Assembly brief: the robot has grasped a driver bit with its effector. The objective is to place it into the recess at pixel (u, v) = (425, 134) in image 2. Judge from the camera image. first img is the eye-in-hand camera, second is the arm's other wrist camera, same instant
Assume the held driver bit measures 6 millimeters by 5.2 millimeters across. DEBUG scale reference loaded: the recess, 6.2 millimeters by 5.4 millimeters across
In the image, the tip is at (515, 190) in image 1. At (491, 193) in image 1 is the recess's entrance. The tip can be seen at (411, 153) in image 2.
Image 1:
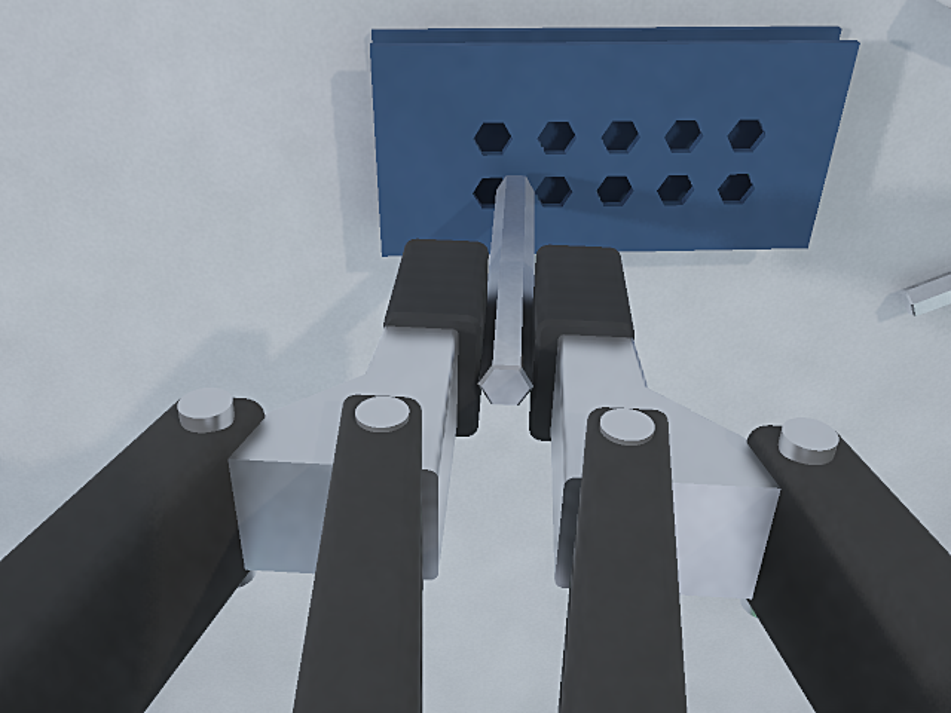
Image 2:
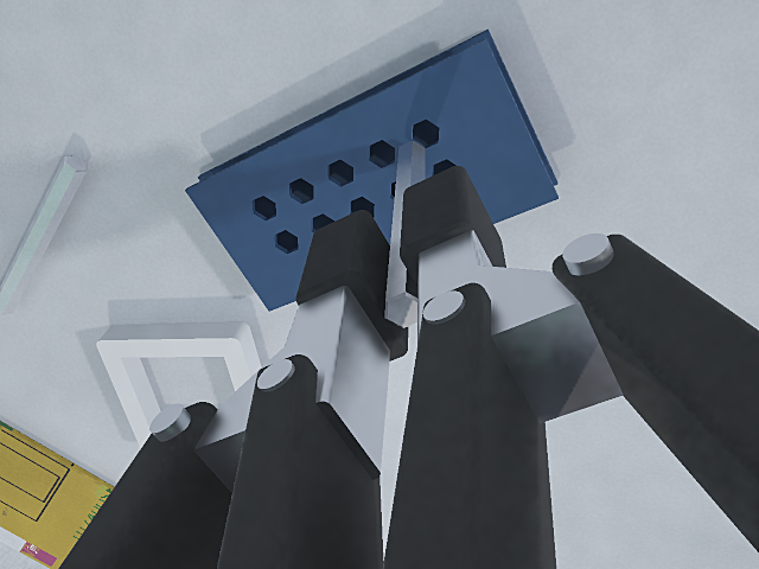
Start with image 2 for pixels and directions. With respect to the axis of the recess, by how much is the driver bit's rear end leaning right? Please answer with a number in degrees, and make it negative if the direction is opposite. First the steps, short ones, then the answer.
Tip at (411, 153)
50 mm back along its center line: (405, 289)
If it were straight, that would be at (359, 286)
The difference has a component of 43.8 px right
At about 7.12 px/mm, that's 43.8 / 7.12 = 6.2 mm
Its rear end leans asin(6.2 / 50) = 7° that way, so its tip points left
Answer: 7
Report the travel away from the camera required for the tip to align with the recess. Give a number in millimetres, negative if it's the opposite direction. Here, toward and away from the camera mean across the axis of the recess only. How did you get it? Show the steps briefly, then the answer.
Image 2: tip at (411, 153), recess at (425, 134)
Image 1: tip at (515, 190), recess at (491, 193)
Let g be the gap along the axis, d the offset away from image 2's camera, and s the offset to the right in image 2
s ≈ -1.1 mm
In image 2 it looks 4.5 mm out along the axis: 0.37 g + 0.93 d + 0.01 s = 4.5
In image 1 it looks 0.1 mm out along the axis: 0.44 g - 0.49 d - 0.75 s = 0.1
Solving: g = 2.6 mm, d = 3.8 mm
Answer: -3.8
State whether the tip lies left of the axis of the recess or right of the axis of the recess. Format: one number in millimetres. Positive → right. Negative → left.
-1.1
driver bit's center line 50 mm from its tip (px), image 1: (507, 359)
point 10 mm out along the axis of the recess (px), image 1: (496, 222)
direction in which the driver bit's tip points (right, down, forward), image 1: [0.06, -0.53, 0.84]
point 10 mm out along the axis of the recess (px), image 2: (418, 153)
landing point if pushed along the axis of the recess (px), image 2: (413, 148)
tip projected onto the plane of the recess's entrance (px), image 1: (513, 182)
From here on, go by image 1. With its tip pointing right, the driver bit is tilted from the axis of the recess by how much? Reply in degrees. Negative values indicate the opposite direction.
6
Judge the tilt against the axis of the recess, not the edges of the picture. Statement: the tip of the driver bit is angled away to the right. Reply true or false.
true
